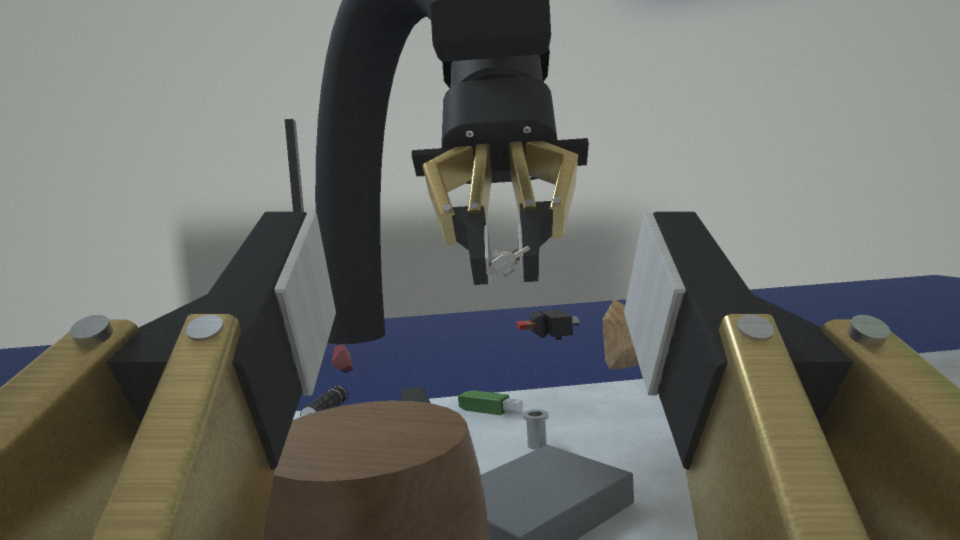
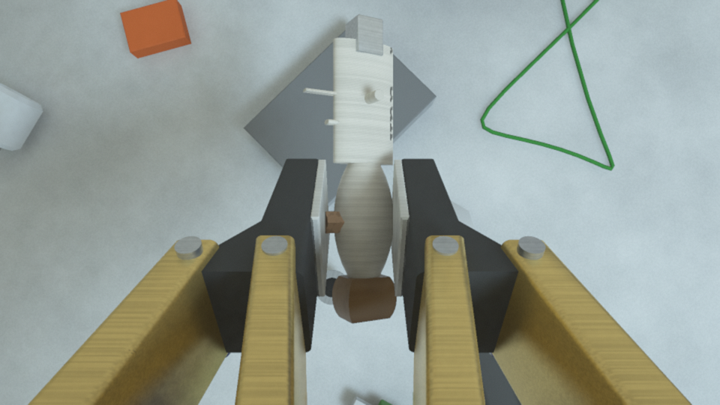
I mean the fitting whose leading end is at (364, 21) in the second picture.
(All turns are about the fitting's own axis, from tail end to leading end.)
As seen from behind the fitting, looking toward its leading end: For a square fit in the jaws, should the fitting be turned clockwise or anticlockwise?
anticlockwise

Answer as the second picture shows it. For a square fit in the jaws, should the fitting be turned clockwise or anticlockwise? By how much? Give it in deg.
28° anticlockwise

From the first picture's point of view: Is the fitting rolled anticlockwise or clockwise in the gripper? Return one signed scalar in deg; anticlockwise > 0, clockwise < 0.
28
